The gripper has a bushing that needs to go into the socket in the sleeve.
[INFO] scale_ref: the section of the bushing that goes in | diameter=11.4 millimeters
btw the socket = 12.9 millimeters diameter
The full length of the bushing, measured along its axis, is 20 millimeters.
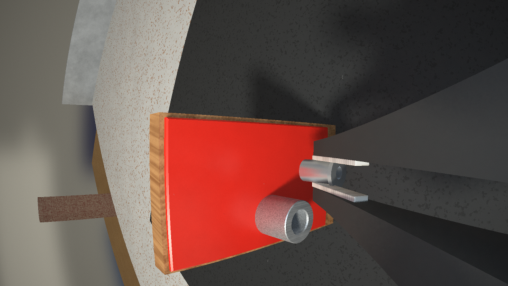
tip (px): (305, 170)
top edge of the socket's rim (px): (302, 210)
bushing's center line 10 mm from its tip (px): (321, 171)
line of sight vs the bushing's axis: 55 degrees
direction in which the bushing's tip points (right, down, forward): [-0.70, -0.02, 0.71]
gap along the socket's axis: 2.6 mm
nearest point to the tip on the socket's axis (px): (303, 223)
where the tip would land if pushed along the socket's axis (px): (301, 169)
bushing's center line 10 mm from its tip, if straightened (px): (321, 171)
